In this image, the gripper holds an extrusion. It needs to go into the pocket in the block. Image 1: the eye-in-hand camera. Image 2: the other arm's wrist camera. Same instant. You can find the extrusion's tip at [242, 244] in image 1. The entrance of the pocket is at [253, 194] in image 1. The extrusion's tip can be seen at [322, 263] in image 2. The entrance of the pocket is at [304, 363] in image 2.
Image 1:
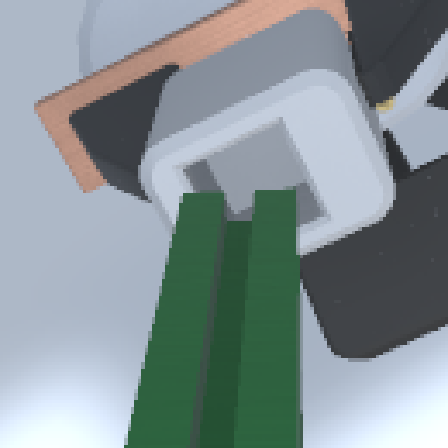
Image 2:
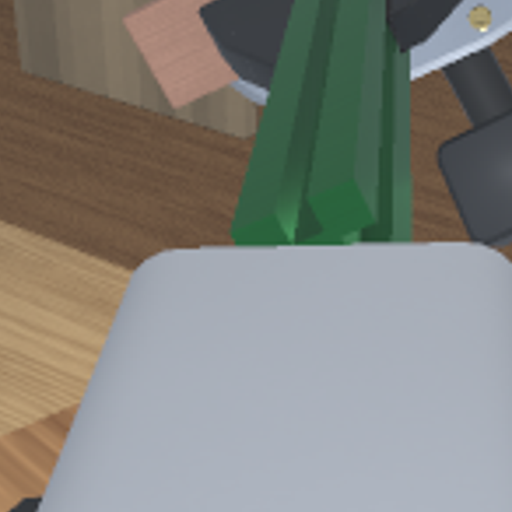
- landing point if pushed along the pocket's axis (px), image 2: [306, 384]
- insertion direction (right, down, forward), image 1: [0.00, -0.51, 0.86]
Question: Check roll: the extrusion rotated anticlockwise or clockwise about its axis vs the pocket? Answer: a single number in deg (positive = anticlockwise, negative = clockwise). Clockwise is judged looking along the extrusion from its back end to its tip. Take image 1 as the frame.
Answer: -23
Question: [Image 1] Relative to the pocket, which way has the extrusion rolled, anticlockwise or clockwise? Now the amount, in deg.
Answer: 23 degrees clockwise
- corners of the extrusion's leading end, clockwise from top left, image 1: [182, 192], [296, 188], [300, 293], [191, 297]
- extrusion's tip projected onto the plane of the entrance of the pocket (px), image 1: [247, 181]
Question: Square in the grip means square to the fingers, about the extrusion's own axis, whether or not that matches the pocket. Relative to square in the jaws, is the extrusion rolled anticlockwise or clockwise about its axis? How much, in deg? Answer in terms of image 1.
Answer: 0 degrees
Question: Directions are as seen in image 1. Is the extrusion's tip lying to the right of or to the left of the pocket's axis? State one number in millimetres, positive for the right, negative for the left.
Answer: -1
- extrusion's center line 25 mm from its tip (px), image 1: [235, 324]
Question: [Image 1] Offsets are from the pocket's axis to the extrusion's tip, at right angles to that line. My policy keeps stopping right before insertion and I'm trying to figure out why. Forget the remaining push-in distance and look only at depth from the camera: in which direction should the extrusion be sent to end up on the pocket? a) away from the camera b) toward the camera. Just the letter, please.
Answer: a
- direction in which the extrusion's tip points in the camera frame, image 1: [0.01, -0.50, 0.87]
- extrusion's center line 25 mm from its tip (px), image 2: [333, 175]
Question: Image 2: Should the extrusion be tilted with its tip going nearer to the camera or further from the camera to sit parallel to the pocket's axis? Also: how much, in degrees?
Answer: 1 degree further
